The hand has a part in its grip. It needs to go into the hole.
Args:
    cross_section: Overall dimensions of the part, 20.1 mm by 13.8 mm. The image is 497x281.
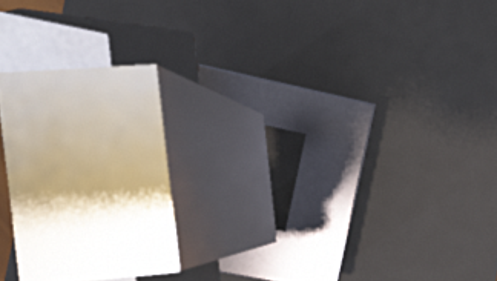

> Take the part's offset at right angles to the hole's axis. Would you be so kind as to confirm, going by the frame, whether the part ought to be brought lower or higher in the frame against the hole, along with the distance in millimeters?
Higher, 1.6 mm

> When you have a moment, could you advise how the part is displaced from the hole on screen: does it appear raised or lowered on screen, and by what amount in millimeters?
Lowered, 1.6 mm

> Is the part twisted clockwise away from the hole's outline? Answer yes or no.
No

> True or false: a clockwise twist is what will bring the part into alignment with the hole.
True

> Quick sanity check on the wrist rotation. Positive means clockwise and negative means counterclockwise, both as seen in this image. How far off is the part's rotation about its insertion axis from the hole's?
-17°

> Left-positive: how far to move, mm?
2.5 mm

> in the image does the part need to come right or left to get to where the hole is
left

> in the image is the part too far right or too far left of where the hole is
too far right
